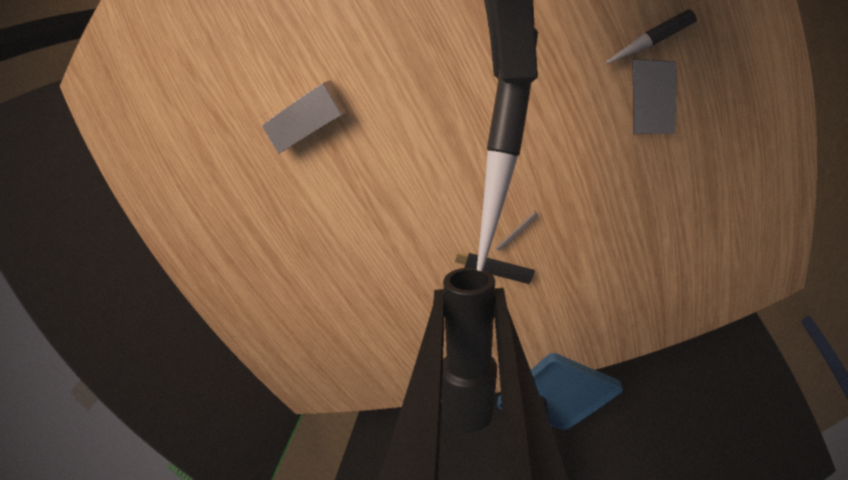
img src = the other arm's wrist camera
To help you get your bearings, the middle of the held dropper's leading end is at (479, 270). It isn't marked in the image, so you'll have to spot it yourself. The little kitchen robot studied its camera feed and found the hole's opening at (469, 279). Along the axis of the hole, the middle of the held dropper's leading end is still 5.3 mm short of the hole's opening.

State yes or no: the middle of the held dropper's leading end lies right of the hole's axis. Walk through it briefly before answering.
Tip at (479, 270), hole at (469, 279)
Gap along the axis ≈ 5.3 mm
Pushed straight in, it lands at (479, 281)
Its miss has a component of 10.4 px right
Scale that way ≈ 2.58 px/mm
Offset = 10.4 / 2.58 = 4.0 mm
Answer: Yes
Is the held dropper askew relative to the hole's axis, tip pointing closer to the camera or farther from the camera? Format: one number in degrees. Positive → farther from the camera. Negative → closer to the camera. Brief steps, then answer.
If it were straight, the held dropper would be seen about 60° from end-on
It's seen about 77° from end-on
Its back end leans 77 - 60 = 17° farther from the camera, so its tip points closer to the camera
Answer: -17
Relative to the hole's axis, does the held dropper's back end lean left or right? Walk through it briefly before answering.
Tip at (479, 270)
50 mm back along its center line: (505, 138)
If it were straight, that would be at (478, 136)
The difference has a component of 29.4 px right
At about 2.87 px/mm, that's 29.4 / 2.87 = 10.2 mm
Its back end leans asin(10.2 / 50) = 12° that way, so its tip points left
Answer: Right
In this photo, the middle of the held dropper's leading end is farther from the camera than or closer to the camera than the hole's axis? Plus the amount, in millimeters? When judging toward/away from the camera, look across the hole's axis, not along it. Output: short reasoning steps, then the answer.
Tip at (479, 270), hole at (469, 279)
Gap along the axis ≈ 5.3 mm
Pushed straight in, it lands at (479, 281)
Its miss has a component of 2.2 px closer to the camera
Scale that way ≈ 1.35 px/mm
Offset = 2.2 / 1.35 = 1.6 mm
Answer: 1.6 mm closer
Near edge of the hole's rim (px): (468, 290)
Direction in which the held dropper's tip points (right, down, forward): [-0.17, 0.97, 0.18]
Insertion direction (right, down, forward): [0.07, 0.91, 0.42]
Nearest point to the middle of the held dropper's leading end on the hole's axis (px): (469, 267)
